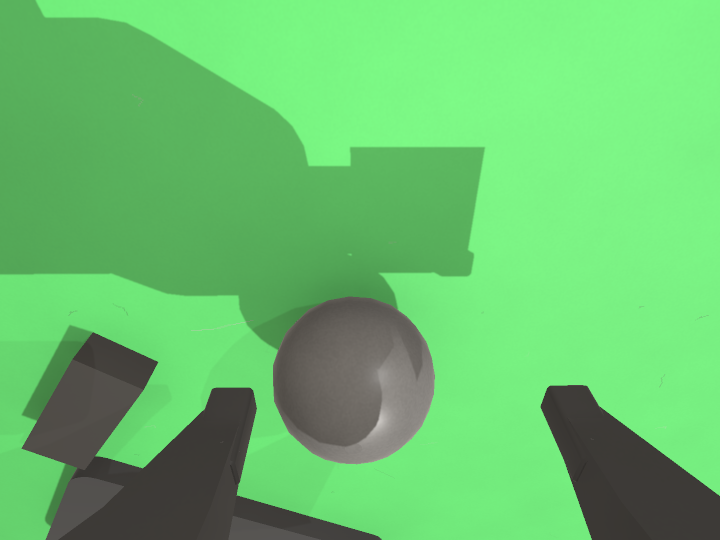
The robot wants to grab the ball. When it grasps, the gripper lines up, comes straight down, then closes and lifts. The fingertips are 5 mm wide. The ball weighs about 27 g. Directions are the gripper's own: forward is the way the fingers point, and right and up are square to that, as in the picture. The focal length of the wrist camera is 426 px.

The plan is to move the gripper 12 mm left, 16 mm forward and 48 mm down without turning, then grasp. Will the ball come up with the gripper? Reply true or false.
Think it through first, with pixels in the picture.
Open fingertips: (248, 458) and (453, 457)
Their height above the table: 24 mm
Way in: clear.
Between the pads: nothing. They close 11 mm to the side of it.
Answer: false

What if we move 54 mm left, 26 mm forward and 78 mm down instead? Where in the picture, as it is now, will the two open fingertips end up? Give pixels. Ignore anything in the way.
(153, 481) and (327, 479)
